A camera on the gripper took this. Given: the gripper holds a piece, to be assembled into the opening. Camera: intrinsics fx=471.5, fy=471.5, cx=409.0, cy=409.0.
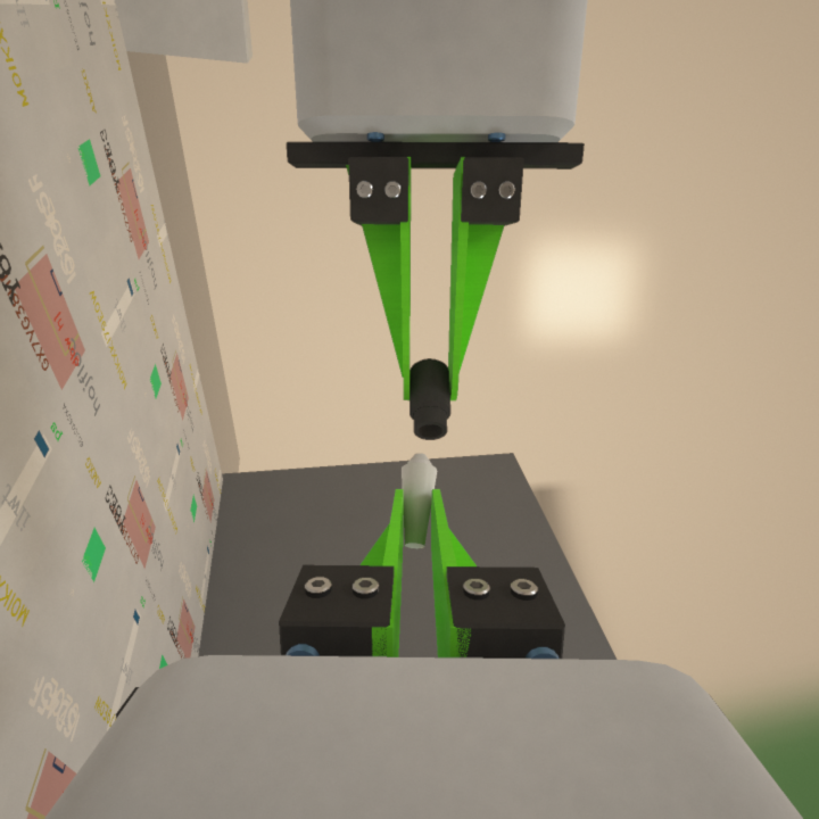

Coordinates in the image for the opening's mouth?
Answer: [430, 431]
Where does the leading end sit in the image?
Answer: [420, 455]
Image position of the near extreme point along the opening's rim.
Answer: [430, 424]
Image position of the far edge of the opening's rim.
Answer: [430, 437]
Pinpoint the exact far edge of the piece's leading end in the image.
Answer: [420, 458]
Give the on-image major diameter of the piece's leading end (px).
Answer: 12
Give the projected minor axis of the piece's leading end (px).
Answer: 5
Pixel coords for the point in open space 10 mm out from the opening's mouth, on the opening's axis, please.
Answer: [430, 457]
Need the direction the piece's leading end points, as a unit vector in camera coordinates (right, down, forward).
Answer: [0.06, -0.86, 0.51]
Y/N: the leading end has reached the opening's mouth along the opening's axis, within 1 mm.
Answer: no
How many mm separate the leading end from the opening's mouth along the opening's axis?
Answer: 8.0 mm
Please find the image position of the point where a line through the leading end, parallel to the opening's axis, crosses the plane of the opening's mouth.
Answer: [420, 435]
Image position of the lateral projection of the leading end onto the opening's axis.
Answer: [430, 451]
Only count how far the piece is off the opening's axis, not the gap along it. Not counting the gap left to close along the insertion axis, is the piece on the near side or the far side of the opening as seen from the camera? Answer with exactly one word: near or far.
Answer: far
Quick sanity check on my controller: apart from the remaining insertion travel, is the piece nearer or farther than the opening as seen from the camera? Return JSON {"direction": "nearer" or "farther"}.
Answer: {"direction": "farther"}
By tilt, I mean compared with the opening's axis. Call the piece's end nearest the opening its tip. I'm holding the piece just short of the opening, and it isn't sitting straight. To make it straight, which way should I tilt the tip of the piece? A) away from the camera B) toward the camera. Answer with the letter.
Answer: A
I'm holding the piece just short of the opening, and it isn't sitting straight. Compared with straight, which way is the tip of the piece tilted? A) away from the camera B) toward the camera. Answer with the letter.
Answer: B
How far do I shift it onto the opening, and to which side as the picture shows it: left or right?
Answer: 3.5 mm to the right
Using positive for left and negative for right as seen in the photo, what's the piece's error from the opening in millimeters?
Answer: +3.5 mm
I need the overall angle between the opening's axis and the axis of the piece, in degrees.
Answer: 6
